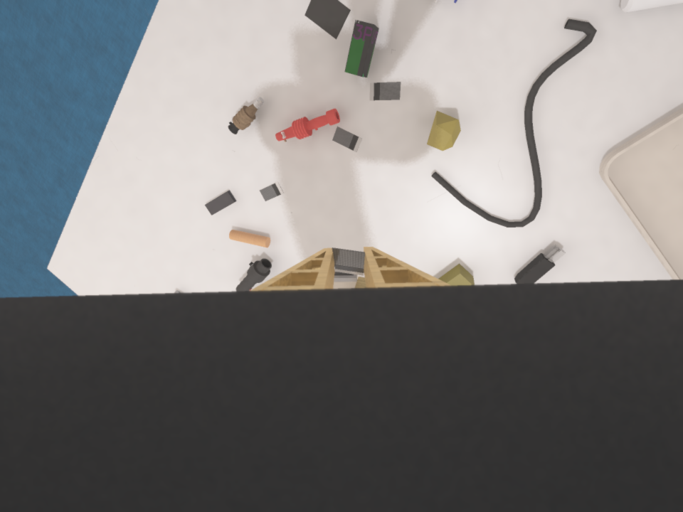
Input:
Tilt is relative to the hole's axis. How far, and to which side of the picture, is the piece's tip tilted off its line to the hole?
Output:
4.2° to the left
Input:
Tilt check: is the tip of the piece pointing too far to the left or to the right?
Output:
left
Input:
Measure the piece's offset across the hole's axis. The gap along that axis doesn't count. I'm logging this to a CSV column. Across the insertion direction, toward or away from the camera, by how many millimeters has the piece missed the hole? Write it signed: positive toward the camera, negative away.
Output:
3.3
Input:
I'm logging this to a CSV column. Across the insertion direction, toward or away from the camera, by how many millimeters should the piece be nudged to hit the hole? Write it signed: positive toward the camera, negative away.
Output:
-3.3
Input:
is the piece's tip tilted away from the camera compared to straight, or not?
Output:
yes
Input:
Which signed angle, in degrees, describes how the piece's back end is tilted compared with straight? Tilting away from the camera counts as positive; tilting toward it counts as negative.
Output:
-6.1°
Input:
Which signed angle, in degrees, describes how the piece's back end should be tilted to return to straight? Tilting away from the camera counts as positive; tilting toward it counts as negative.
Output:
+6.1°
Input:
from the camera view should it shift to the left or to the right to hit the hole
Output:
to the left
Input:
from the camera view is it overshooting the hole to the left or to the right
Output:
to the right
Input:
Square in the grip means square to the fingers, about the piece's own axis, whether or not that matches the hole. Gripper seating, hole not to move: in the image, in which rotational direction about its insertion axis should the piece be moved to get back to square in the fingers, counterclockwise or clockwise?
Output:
Counterclockwise
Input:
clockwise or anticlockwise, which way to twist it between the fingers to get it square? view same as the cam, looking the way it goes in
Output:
anticlockwise
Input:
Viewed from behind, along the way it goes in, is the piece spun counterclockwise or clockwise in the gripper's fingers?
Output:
clockwise
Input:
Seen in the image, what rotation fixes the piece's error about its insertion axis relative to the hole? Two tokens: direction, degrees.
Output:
anticlockwise 6.9
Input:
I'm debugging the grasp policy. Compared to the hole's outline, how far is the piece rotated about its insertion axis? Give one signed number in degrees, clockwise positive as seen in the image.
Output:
6.9°
